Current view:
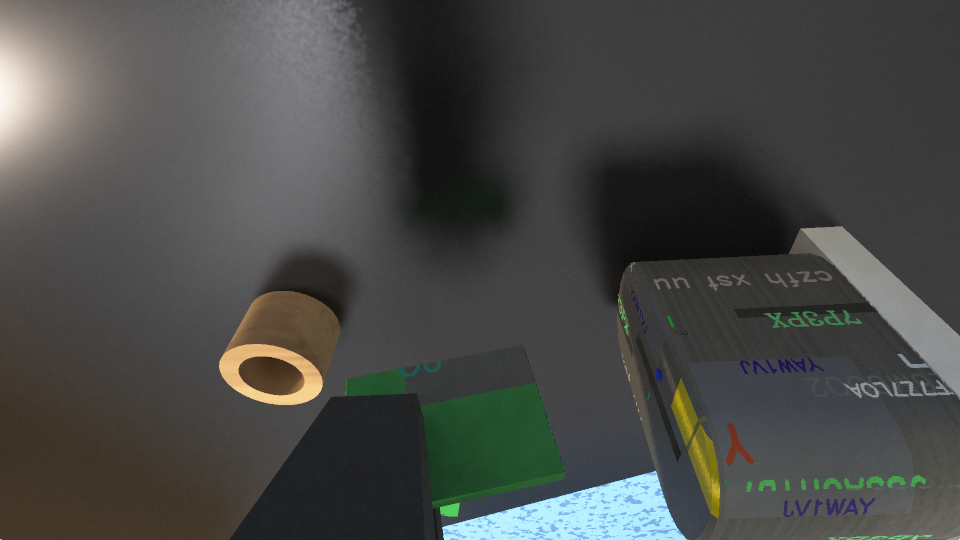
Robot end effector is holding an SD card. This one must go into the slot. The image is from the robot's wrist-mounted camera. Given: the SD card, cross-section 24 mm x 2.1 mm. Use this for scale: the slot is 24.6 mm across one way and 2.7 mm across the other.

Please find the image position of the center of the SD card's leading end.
(542, 404)

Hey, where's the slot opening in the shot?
(655, 389)

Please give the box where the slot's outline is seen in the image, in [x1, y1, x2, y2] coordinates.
[635, 330, 681, 462]

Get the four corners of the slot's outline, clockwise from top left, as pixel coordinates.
(637, 330), (681, 453), (677, 462), (635, 340)

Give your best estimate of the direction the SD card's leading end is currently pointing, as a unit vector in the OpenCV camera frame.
[0.98, -0.17, 0.09]

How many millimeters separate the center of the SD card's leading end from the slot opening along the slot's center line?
20.0 mm

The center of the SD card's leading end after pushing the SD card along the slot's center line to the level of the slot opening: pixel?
(666, 399)

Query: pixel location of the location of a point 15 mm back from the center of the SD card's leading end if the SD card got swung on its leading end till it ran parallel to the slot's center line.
(450, 407)

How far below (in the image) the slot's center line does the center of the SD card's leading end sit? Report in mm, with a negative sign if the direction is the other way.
1.6

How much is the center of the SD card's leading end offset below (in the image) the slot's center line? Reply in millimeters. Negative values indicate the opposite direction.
1.6

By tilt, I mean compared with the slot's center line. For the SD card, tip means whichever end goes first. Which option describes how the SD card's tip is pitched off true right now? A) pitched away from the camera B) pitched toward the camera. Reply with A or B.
A

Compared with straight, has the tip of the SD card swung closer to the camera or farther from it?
farther

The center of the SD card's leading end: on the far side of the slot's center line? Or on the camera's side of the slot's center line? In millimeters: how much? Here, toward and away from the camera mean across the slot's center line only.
Camera's side, 5.0 mm

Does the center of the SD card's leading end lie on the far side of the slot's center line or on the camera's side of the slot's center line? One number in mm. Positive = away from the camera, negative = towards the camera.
-5.0

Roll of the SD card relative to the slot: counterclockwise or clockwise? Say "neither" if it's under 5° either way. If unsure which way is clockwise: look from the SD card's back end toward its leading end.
neither

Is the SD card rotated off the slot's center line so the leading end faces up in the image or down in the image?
Up

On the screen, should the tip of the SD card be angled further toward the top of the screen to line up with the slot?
No
